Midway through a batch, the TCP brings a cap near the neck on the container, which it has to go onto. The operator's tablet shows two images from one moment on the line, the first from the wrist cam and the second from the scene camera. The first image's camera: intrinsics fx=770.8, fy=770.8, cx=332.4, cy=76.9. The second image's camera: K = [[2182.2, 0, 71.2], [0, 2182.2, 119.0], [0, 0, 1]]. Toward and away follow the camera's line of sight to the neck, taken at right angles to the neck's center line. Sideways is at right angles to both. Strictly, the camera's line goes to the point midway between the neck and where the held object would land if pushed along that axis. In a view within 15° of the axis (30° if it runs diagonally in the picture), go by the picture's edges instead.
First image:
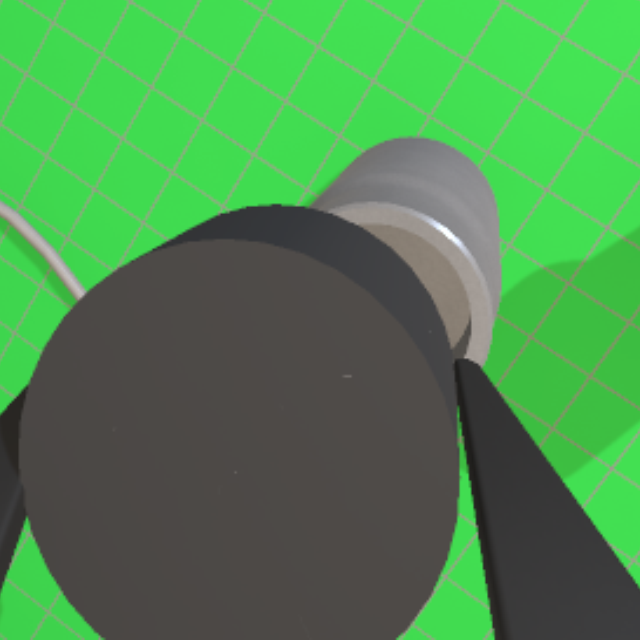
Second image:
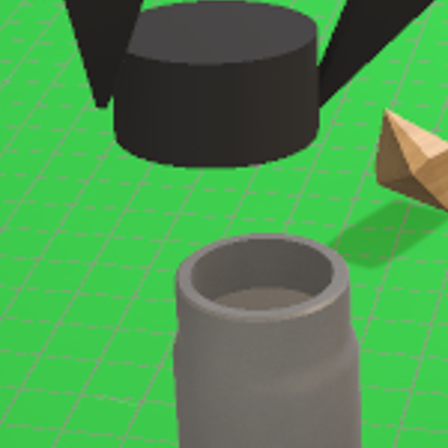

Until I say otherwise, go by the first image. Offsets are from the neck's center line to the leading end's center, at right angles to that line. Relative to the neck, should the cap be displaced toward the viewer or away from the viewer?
Away from the viewer
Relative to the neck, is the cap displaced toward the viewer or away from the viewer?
Toward the viewer
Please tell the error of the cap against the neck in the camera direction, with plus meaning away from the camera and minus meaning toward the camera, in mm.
-1.2 mm
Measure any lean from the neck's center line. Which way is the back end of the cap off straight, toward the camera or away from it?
Toward the camera, by 6°.
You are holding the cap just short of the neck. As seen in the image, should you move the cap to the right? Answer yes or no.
Yes
